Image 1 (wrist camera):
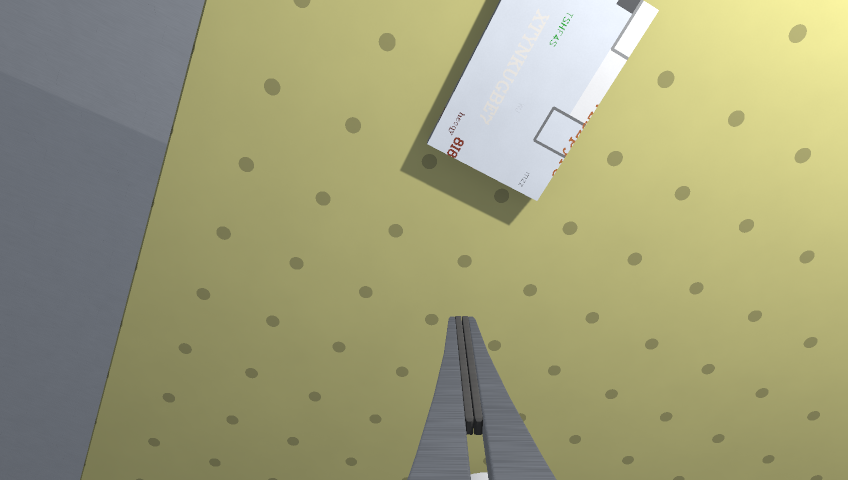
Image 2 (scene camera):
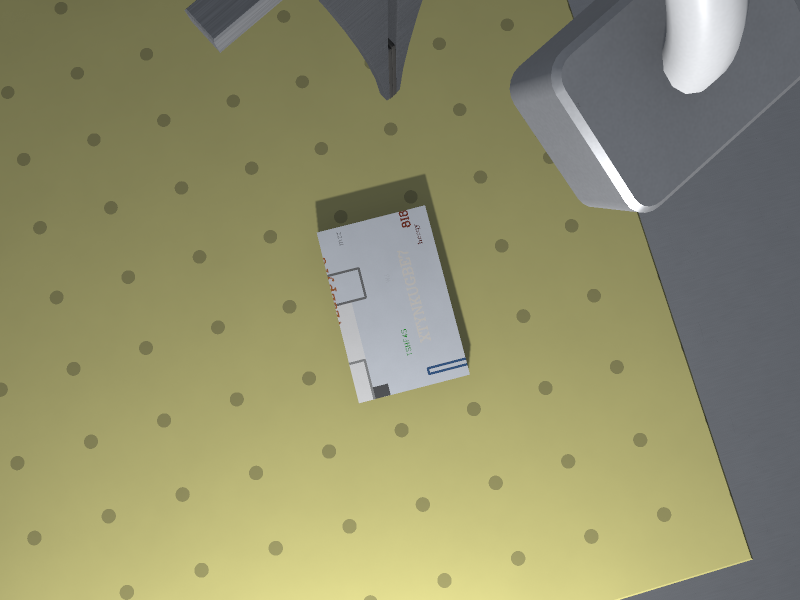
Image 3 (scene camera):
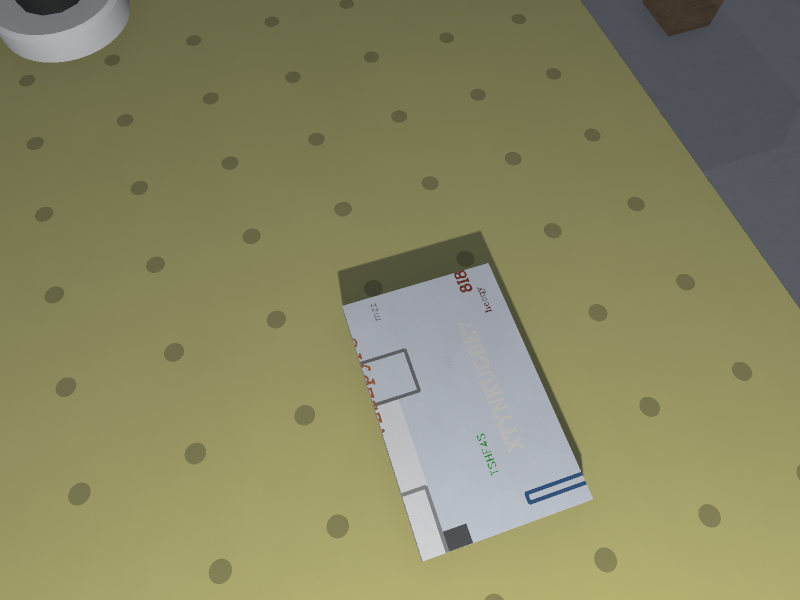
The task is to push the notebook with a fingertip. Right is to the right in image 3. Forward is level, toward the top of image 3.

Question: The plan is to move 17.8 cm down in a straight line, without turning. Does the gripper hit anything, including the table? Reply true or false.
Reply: false
